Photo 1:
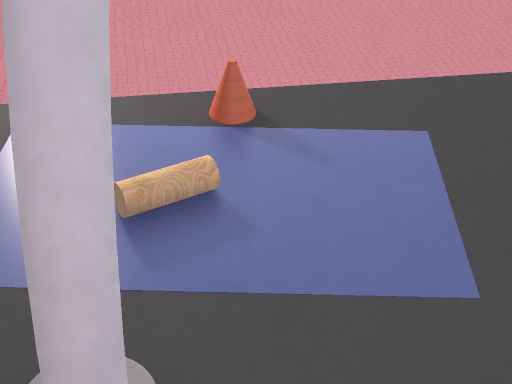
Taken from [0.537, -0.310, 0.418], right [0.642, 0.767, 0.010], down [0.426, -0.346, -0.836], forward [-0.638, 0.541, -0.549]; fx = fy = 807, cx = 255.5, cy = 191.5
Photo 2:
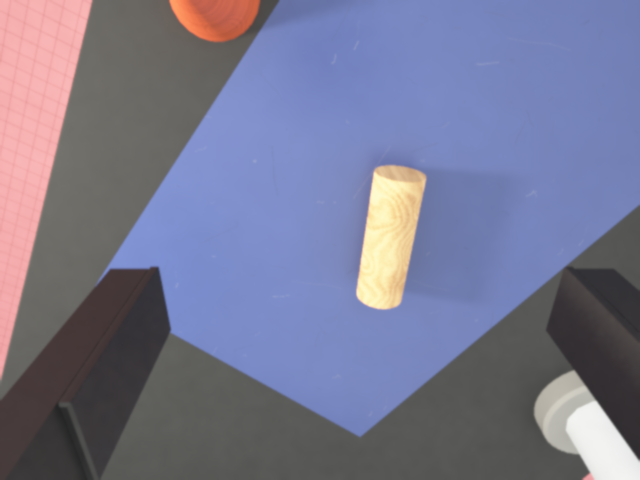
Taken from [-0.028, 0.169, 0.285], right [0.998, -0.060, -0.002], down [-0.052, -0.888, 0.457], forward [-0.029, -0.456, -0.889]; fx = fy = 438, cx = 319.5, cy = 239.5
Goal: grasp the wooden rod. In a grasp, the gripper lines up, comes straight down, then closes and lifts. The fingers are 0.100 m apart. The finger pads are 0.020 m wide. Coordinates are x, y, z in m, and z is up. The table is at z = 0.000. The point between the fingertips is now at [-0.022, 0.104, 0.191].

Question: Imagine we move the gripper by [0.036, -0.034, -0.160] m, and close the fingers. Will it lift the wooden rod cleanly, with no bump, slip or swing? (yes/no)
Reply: no

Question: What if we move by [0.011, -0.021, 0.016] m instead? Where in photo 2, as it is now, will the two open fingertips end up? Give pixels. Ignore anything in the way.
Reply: [209, 404] and [616, 404]

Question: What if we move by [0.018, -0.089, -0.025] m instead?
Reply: [278, 444] and [529, 444]

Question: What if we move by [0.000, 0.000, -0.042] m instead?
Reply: [204, 227] and [495, 227]

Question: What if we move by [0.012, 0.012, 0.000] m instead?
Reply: [202, 256] and [611, 257]

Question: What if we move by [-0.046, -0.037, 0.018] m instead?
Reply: [2, 463] and [383, 464]
